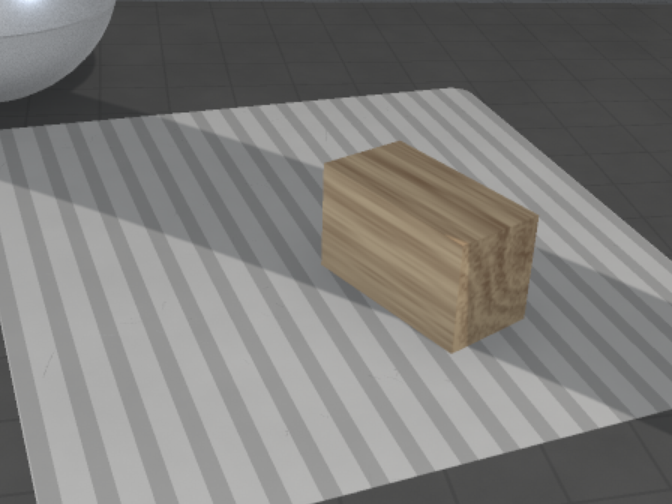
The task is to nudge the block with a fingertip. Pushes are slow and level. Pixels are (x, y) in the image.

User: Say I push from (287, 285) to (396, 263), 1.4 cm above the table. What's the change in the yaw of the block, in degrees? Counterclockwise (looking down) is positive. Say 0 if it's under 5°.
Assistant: -25
